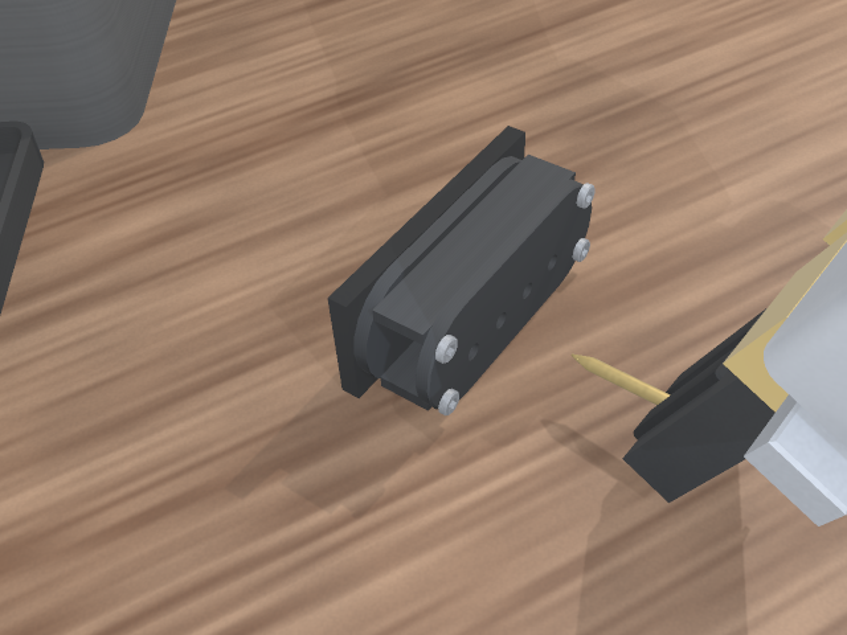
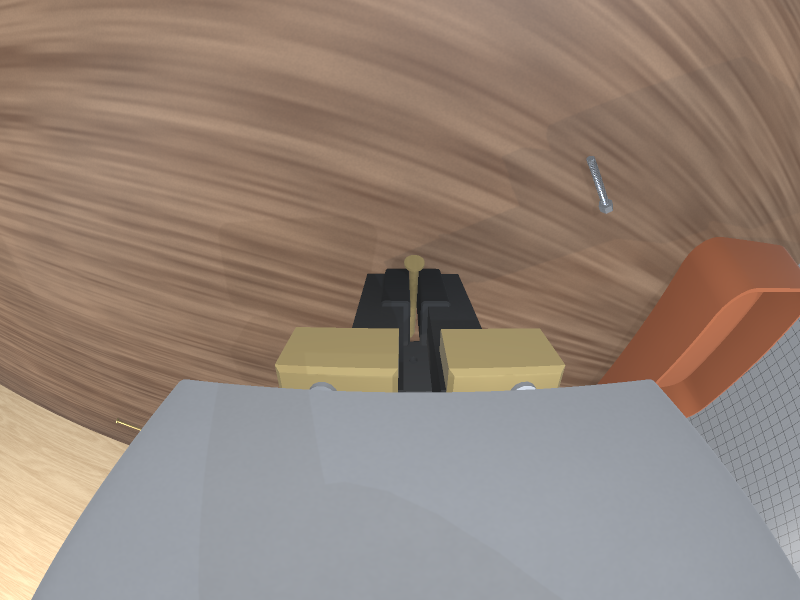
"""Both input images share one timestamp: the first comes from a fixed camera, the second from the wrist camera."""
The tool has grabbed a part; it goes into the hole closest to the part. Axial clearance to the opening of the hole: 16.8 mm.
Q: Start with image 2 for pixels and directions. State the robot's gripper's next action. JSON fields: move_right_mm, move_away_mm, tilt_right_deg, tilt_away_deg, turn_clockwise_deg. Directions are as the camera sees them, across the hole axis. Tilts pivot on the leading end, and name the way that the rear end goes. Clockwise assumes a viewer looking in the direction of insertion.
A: {"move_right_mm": 0.5, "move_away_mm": -1.1, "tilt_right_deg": -3, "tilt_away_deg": 3, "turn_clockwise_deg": 0}
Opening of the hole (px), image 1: (501,320)
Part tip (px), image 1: (571,354)
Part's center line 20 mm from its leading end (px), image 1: (657,397)
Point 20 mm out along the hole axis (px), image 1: (584,359)
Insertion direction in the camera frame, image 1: [-0.81, -0.40, 0.43]
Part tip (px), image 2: (410,337)
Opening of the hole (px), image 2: (413,360)
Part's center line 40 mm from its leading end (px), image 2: (413,272)
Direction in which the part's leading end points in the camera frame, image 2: [0.00, 0.62, 0.79]
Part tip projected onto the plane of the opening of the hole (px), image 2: (412,358)
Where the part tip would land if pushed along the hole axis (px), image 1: (502,322)
